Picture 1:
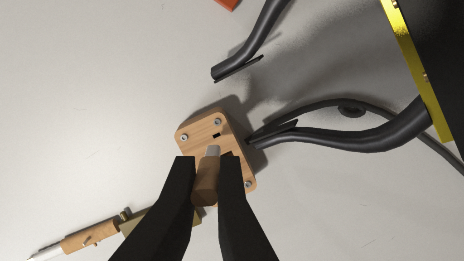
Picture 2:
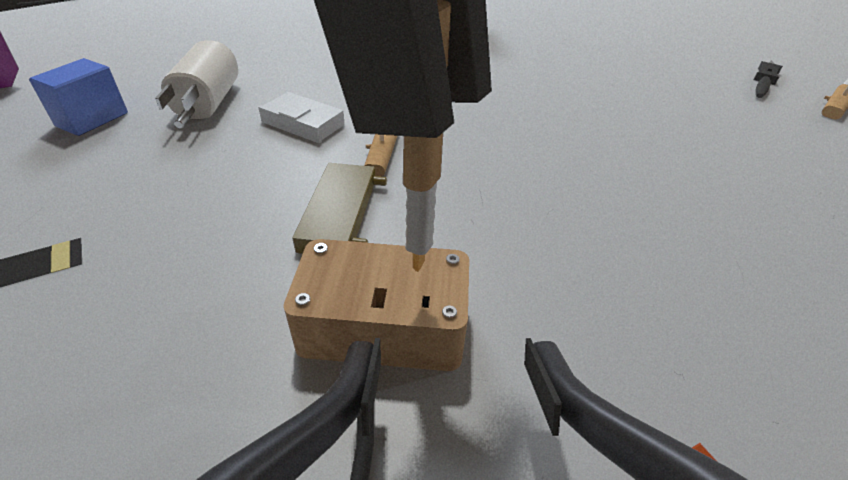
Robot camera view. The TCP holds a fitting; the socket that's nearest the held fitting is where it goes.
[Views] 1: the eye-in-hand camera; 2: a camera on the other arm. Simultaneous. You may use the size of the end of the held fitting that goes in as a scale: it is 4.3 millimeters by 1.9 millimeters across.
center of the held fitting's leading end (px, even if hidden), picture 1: (214, 145)
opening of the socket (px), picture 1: (216, 135)
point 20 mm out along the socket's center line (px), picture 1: (216, 144)
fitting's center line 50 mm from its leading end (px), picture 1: (208, 177)
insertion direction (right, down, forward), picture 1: [-0.04, -0.22, 0.97]
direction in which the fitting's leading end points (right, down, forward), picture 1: [0.00, -0.24, 0.97]
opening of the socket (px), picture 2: (425, 301)
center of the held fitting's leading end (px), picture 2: (418, 269)
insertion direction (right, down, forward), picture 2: [-0.03, 0.73, 0.68]
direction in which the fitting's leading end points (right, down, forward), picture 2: [-0.04, 0.76, 0.65]
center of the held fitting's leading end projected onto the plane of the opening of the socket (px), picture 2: (417, 294)
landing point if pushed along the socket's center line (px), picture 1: (214, 141)

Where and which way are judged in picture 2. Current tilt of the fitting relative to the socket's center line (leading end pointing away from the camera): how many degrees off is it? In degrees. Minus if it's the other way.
-2

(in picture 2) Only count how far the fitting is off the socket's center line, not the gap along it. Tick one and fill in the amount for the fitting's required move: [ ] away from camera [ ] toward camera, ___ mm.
Toward camera, 2.6 mm

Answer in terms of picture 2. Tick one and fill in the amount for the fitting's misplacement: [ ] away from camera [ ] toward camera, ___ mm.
Away from camera, 2.6 mm

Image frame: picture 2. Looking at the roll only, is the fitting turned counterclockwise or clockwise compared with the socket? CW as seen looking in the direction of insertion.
clockwise

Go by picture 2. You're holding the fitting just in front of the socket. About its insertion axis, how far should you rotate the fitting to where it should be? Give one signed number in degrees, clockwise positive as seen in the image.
-21°

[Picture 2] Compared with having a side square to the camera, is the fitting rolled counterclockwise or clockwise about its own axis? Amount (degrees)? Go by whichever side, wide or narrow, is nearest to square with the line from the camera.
clockwise, 25 degrees

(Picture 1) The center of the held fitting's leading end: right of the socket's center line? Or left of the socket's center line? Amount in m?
left, 0.0011 m
